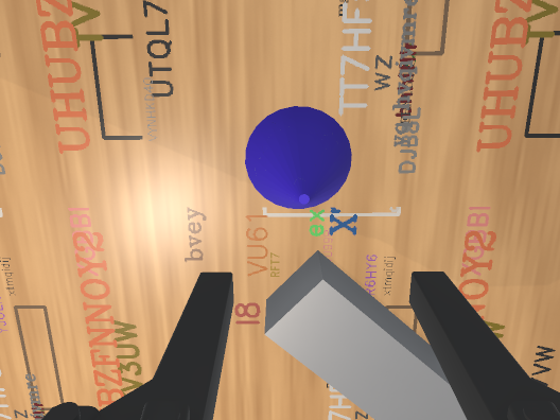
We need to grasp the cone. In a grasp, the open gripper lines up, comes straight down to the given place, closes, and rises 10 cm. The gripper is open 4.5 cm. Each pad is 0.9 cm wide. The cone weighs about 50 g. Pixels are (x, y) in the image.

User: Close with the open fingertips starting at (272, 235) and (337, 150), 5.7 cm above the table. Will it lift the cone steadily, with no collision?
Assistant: Yes.
